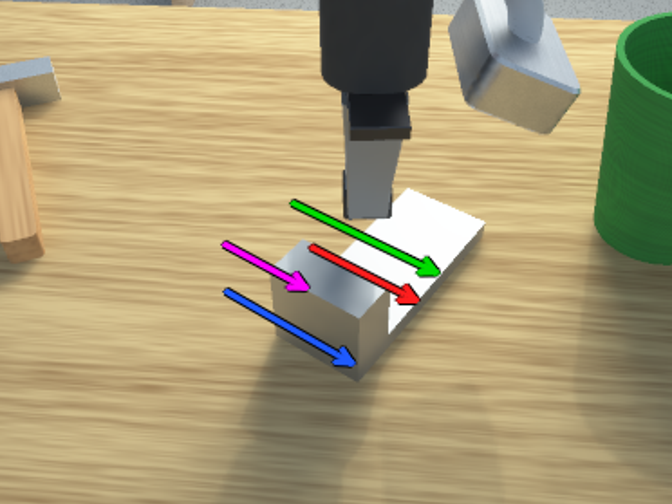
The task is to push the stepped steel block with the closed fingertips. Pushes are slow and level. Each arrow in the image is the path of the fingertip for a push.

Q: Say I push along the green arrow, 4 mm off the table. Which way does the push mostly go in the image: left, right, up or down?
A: right

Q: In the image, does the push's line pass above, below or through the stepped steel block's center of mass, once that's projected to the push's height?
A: Above it

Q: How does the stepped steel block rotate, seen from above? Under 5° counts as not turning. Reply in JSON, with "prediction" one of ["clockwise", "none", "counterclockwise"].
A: {"prediction": "clockwise"}
